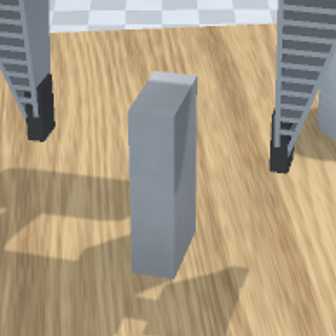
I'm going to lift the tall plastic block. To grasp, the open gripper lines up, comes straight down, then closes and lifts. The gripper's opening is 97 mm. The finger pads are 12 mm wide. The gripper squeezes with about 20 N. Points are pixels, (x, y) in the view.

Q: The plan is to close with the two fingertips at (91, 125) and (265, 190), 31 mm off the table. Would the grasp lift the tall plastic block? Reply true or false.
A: false
